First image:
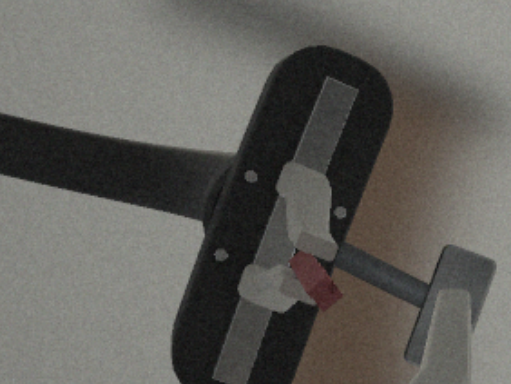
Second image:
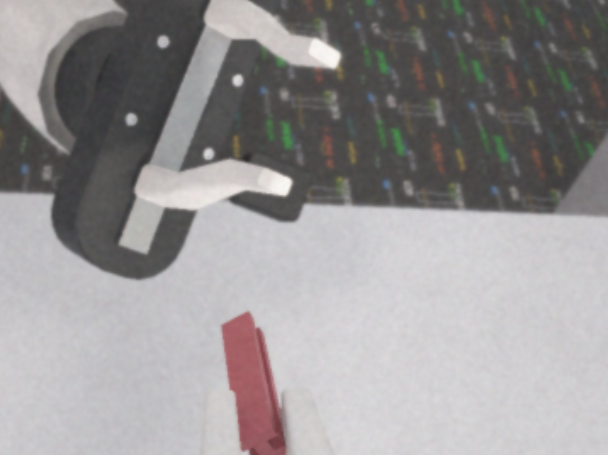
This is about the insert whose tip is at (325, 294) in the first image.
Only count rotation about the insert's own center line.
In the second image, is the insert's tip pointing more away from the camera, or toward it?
Away

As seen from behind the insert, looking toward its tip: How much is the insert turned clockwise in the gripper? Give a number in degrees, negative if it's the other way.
-29

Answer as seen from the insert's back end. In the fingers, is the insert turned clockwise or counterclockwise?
Counterclockwise

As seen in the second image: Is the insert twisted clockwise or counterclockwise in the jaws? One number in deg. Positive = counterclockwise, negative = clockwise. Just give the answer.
29
